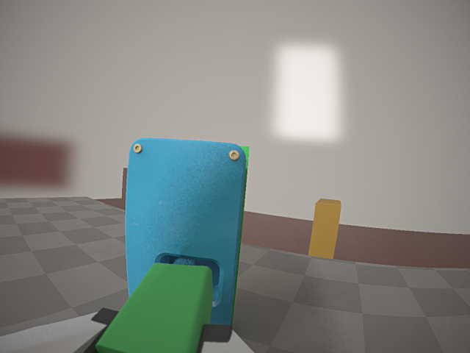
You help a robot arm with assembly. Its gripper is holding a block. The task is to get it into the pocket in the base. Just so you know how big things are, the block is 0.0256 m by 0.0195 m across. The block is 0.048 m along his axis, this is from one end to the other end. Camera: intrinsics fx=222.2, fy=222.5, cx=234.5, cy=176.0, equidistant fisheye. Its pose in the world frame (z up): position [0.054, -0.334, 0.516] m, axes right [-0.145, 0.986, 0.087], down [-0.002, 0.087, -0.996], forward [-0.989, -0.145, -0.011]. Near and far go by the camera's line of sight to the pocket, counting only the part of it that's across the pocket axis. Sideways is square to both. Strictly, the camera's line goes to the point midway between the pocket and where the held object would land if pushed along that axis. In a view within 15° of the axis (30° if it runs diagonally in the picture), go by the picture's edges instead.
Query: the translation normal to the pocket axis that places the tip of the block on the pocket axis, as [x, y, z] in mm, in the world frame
[0.0, -0.2, -5.1]

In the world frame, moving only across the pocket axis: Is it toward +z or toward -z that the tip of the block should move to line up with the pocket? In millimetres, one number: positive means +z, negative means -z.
-5.1

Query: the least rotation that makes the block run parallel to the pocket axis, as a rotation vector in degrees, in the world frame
[1, -6, 0]

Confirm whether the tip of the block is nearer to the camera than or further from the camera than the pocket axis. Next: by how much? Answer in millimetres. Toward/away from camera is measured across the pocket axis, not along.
nearer, 4.8 mm

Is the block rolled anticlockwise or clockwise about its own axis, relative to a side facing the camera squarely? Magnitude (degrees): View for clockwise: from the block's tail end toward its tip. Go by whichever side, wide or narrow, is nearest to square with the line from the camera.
anticlockwise, 23°

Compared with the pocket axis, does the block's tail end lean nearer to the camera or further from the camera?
further

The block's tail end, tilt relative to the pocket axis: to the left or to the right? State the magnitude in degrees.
right, 2°

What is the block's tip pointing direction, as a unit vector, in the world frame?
[-0.98, -0.15, 0.10]

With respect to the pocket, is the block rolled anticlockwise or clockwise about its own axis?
anticlockwise

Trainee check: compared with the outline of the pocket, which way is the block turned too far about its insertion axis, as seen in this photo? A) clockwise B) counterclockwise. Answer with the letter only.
B

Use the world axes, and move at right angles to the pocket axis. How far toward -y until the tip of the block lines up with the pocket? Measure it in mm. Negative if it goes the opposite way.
0.2

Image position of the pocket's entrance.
x=187, y=281

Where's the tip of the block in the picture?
x=182, y=284

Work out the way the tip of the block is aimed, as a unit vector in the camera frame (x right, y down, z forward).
[0.01, -0.11, 0.99]

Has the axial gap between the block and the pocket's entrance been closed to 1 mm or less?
no

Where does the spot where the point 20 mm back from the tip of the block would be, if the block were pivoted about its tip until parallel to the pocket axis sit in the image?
x=170, y=309

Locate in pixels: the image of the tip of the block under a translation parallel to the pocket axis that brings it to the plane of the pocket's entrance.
x=188, y=272
